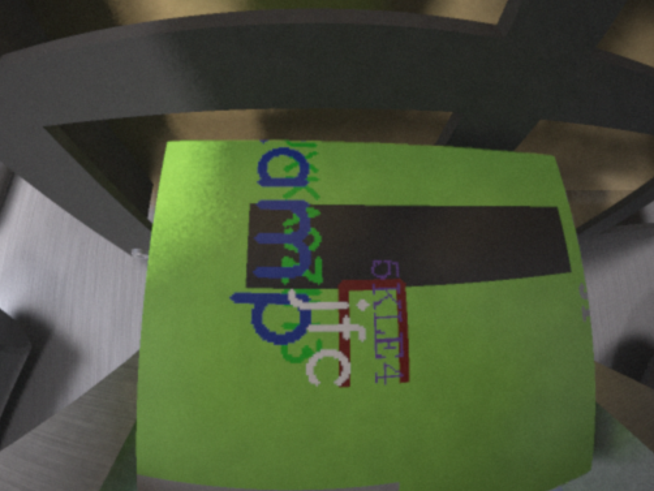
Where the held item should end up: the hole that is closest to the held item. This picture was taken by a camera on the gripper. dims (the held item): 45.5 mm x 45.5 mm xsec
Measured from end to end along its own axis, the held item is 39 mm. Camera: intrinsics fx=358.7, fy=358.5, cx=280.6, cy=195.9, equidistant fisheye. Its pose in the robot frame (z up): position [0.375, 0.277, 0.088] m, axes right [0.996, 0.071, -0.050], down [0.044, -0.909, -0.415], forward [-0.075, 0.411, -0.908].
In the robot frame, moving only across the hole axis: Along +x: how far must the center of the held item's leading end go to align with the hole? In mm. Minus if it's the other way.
-14.5
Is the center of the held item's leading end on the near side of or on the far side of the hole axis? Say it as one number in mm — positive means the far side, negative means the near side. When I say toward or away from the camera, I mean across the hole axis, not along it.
1.9
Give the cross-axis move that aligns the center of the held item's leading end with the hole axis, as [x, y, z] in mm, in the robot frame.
[-14.5, -0.8, 1.6]
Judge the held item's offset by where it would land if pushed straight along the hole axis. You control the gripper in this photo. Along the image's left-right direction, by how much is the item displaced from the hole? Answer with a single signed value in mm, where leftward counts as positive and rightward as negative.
-14.5 mm
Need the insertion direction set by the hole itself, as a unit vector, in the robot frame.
[-0.06, 1.00, 0.00]
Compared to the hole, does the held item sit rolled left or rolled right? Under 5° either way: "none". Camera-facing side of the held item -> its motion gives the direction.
none
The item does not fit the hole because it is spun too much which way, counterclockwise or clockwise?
clockwise
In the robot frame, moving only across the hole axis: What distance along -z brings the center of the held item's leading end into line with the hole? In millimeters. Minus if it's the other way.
-1.6
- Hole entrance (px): (258, 205)
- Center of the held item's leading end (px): (350, 219)
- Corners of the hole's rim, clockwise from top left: (42, 126), (464, 112), (378, 246), (167, 246)
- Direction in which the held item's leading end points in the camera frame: [0.02, -0.91, 0.41]
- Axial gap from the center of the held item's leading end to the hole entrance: 1.9 mm
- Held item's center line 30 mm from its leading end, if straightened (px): (355, 414)
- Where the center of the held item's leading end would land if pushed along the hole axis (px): (349, 208)
